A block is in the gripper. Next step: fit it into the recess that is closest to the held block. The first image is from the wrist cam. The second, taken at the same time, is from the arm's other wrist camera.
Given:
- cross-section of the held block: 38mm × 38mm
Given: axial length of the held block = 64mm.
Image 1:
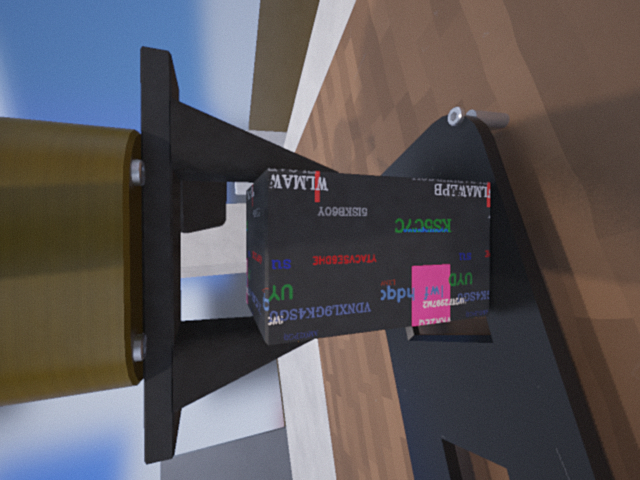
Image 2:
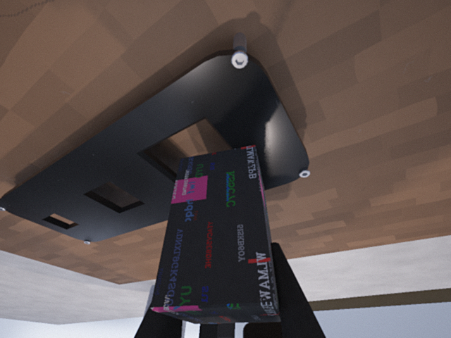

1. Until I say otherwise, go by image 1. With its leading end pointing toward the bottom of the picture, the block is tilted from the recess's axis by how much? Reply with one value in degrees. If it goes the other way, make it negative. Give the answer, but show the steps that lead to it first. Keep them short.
Leading end at (443, 245)
50 mm back along its center line: (304, 249)
If it were straight, that would be at (303, 257)
The difference has a component of 7.1 px toward the top of the picture
At about 3.45 px/mm, that's 7.1 / 3.45 = 2.1 mm
Its tail end leans asin(2.1 / 50) = 2° that way, so its leading end points toward the bottom of the picture
Answer: 2
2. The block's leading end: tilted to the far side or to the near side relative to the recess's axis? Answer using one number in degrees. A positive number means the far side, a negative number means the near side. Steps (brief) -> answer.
Leading end at (443, 245)
50 mm back along its center line: (304, 249)
If it were straight, that would be at (303, 257)
The difference has a component of 1.0 px to the near side
At about 0.97 px/mm, that's 1.0 / 0.97 = 1.0 mm
Its tail end leans asin(1.0 / 50) = 1° that way, so its leading end points to the far side
Answer: 1
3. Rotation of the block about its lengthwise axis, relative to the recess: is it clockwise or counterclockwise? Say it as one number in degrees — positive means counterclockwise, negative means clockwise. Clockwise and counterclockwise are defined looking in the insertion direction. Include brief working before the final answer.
Across its leading end, its midline runs from (443, 299) to (443, 192)
Matched to the recess, that would run from (456, 300) to (432, 196)
So it's rolled about 19° clockwise
Answer: -19
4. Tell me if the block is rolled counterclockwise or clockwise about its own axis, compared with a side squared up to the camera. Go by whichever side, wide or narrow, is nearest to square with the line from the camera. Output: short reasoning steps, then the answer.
Across its leading end, its midline runs from (443, 299) to (443, 192)
Square to the camera, that would run from (446, 299) to (440, 192)
So it's rolled about 4° clockwise
Answer: clockwise
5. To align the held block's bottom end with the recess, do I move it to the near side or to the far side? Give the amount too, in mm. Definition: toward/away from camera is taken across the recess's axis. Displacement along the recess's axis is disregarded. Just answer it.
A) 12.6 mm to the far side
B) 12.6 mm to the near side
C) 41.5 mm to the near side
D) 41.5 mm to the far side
A
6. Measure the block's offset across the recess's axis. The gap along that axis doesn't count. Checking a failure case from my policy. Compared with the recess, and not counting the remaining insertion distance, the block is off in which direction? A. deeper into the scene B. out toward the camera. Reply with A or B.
B
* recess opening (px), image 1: (427, 279)
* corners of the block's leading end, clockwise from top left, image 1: (410, 197), (489, 185), (488, 313), (410, 289)
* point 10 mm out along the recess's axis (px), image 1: (405, 282)
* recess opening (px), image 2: (196, 164)
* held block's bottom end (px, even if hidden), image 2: (225, 174)
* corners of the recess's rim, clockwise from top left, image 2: (141, 154), (204, 121), (248, 173), (191, 193)
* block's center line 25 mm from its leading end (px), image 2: (225, 215)
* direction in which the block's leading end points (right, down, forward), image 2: [0.00, -0.74, 0.67]
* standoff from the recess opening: 1.2 mm
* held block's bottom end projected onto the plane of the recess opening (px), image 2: (226, 173)
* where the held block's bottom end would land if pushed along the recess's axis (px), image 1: (446, 245)
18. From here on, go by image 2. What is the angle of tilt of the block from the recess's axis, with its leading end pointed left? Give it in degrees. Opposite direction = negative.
3
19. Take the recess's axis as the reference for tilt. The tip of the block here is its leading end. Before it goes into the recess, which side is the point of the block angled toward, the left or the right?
It's angled toward the left.
